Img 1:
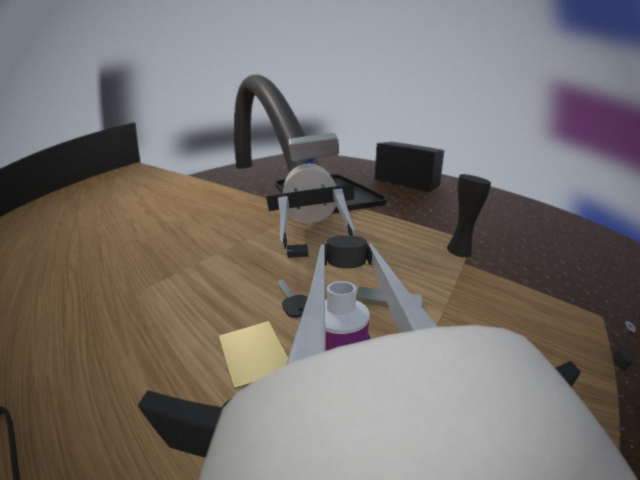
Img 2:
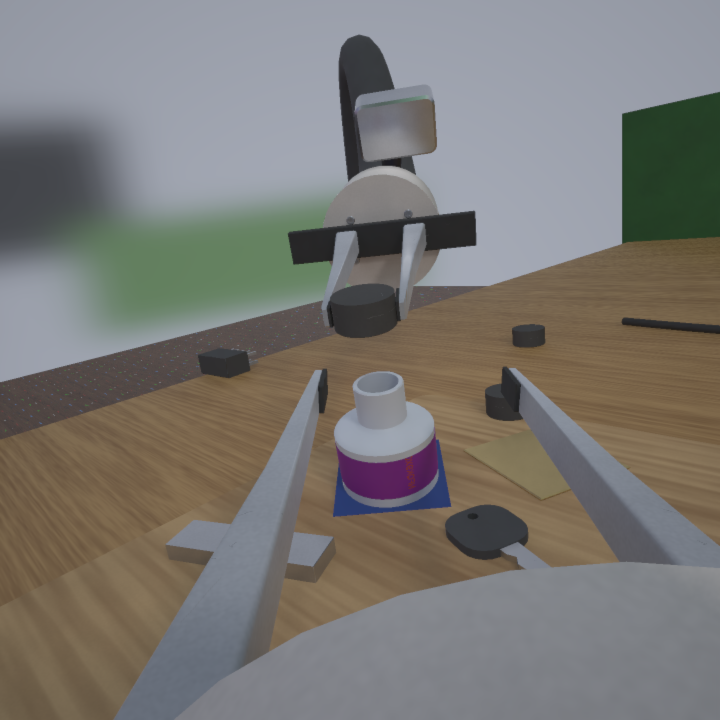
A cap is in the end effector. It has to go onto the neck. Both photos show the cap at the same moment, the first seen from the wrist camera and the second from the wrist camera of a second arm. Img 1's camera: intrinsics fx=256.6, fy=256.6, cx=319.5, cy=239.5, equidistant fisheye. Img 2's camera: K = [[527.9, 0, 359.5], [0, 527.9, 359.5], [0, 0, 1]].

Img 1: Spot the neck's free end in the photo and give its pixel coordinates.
(341, 287)
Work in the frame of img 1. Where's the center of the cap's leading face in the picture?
(346, 260)
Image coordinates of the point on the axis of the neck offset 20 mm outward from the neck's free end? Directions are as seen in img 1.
(342, 260)
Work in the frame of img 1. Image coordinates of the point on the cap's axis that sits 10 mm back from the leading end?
(346, 245)
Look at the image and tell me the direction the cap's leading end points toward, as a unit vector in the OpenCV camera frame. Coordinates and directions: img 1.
[0.02, 0.95, 0.30]
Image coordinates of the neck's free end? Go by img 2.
(377, 382)
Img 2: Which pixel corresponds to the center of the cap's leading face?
(366, 325)
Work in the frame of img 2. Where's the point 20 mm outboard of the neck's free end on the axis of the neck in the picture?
(371, 336)
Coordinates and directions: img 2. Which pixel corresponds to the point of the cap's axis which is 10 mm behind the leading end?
(362, 301)
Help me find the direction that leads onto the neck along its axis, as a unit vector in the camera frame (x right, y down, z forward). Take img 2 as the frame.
[0.13, 0.90, 0.42]
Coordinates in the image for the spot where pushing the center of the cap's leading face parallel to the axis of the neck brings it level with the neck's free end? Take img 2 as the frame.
(373, 376)
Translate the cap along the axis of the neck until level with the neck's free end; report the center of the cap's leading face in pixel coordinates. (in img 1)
(345, 291)
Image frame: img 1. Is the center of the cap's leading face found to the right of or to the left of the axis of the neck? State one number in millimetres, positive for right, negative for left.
3
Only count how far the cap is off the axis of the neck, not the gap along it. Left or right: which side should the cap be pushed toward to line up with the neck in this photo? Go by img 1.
left
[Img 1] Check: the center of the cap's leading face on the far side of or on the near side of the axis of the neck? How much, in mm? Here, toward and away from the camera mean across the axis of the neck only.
5 mm to the near side
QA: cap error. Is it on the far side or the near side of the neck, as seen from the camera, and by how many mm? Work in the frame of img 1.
Near side, 5 mm
